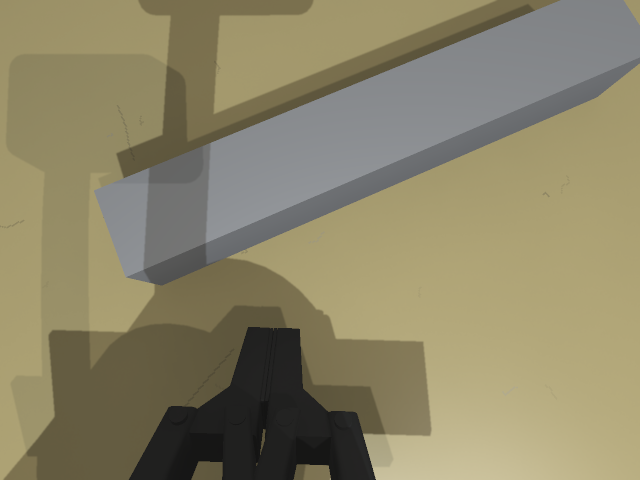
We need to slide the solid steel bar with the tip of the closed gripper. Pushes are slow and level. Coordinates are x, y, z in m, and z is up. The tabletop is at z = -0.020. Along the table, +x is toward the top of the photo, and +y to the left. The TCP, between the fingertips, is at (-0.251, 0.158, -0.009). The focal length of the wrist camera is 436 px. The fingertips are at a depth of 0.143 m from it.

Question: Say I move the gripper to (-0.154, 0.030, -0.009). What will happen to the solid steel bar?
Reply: It slides along with almost no turn.

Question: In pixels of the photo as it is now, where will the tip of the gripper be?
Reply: (626, 76)

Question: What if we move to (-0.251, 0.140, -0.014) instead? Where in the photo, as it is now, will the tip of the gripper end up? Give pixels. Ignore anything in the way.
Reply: (330, 342)

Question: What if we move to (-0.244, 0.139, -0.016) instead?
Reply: (333, 321)

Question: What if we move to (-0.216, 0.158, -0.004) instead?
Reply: (275, 234)
